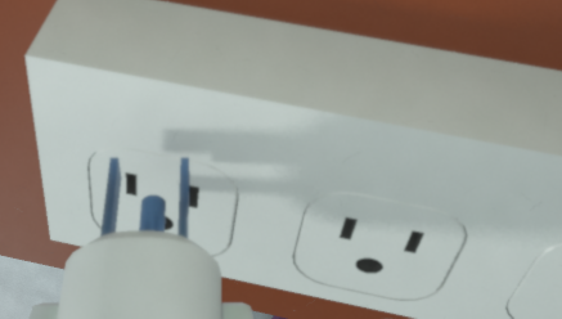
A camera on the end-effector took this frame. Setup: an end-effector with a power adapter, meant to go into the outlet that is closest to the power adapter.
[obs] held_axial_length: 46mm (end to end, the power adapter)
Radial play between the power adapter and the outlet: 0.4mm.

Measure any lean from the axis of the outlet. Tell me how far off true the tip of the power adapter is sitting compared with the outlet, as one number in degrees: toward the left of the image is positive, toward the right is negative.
11°

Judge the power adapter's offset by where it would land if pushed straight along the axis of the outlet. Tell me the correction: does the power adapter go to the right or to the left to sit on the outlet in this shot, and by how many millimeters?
To the right, 3.1 millimeters

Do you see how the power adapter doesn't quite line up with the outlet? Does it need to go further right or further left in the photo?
It needs to go further right.

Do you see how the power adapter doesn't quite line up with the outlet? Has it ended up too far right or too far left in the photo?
It's ended up too far left.

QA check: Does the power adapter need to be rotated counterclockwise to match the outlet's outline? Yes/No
No

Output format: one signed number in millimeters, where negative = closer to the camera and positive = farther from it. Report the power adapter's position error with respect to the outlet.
-13.2
